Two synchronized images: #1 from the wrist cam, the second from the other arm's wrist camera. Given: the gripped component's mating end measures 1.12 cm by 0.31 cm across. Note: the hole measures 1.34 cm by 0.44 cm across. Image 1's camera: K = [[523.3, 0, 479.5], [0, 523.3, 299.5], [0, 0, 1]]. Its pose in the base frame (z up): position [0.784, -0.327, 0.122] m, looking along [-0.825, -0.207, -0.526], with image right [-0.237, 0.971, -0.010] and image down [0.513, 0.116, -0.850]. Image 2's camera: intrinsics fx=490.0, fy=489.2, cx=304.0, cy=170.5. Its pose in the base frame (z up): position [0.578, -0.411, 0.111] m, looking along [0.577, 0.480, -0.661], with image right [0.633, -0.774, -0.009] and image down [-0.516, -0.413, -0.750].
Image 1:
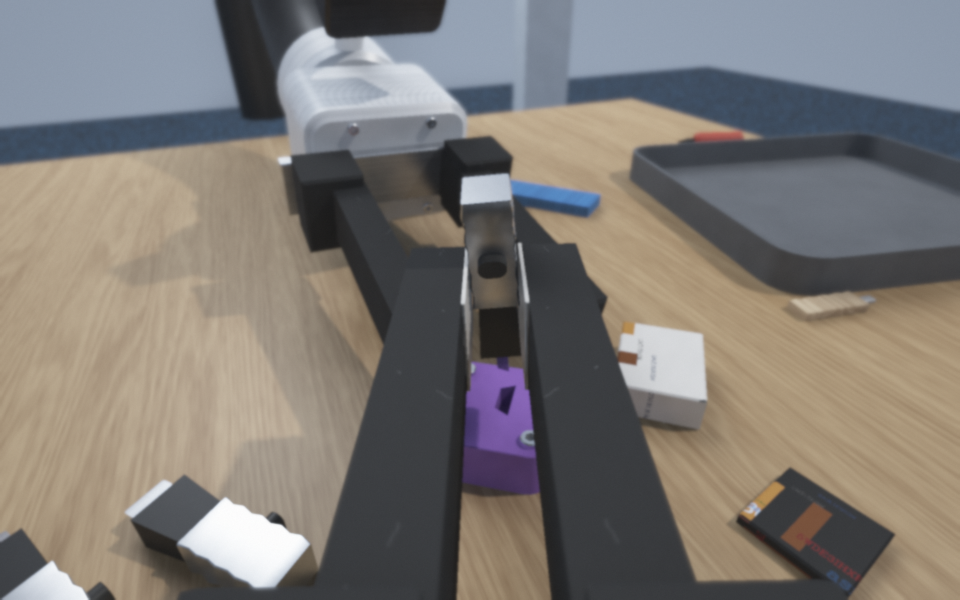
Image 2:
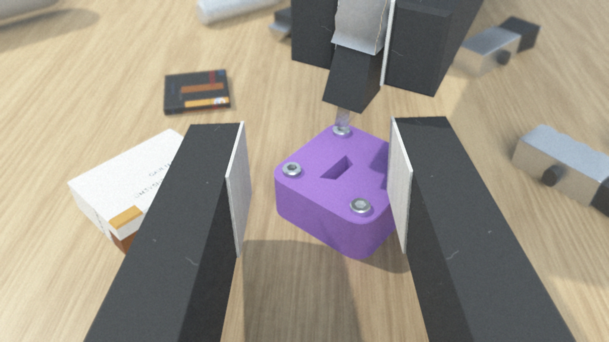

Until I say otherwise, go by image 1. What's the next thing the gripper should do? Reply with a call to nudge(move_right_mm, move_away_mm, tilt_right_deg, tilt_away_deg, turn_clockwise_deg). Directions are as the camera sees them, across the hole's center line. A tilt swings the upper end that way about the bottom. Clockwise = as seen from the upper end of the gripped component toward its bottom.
nudge(0.8, 2.2, 5, 6, 13)
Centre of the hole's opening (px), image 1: (504, 398)
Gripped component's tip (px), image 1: (502, 358)
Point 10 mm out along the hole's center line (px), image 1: (505, 372)
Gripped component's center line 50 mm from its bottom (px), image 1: (486, 193)
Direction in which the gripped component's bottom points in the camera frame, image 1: [0.10, 0.79, 0.60]
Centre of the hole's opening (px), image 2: (338, 168)
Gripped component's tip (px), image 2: (347, 119)
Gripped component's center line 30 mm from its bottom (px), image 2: (367, 13)
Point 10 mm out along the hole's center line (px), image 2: (340, 142)
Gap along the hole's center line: 17 mm
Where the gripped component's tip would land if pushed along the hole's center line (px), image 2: (344, 165)
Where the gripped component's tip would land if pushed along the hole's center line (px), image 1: (502, 403)

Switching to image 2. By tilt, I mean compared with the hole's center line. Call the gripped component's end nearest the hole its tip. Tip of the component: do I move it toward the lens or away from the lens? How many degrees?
Away from the lens, 3°

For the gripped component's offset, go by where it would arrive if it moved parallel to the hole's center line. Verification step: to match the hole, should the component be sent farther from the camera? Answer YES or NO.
NO

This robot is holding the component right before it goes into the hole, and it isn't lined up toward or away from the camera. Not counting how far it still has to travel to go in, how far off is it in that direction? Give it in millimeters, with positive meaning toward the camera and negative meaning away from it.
-2 mm
